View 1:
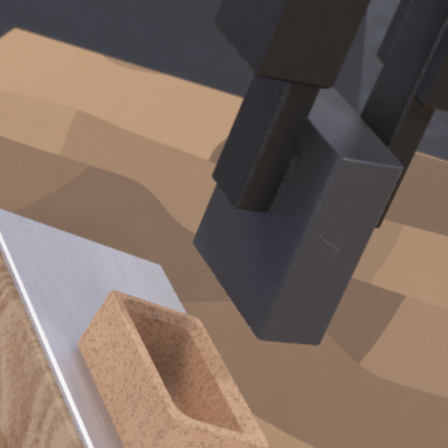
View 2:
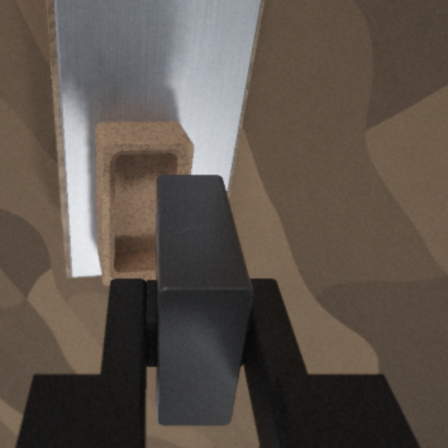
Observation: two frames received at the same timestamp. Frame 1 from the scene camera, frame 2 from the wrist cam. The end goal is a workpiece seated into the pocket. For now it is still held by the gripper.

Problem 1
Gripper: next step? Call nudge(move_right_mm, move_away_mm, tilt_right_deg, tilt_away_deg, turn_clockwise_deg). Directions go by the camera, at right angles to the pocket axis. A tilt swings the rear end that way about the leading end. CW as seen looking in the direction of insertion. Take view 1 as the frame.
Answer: nudge(-3.4, -8.7, 9, 6, 3)
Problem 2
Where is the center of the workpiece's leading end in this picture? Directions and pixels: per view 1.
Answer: (254, 292)
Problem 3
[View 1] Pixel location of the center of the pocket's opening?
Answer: (188, 365)
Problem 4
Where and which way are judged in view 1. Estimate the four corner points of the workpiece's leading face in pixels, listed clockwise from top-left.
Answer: (189, 240), (251, 248), (322, 346), (257, 341)
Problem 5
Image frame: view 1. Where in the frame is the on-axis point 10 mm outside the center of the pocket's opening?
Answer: (209, 332)
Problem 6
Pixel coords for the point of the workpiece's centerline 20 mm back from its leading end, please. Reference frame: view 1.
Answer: (285, 221)
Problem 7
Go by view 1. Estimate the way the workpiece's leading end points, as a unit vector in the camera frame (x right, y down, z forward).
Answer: [-0.36, 0.80, 0.47]
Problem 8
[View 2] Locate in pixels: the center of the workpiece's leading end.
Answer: (186, 242)
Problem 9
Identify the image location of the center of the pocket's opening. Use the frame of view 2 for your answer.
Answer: (145, 221)
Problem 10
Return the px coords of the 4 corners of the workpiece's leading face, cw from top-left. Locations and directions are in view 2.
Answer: (156, 174), (223, 174), (210, 298), (155, 298)
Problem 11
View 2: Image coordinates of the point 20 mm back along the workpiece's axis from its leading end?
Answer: (190, 284)
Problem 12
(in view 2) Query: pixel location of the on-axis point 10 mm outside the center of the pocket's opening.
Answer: (150, 237)
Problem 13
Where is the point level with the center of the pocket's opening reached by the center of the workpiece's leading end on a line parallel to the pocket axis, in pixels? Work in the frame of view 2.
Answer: (169, 206)
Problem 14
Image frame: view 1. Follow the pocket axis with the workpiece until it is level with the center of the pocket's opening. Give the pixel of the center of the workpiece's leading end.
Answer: (207, 361)
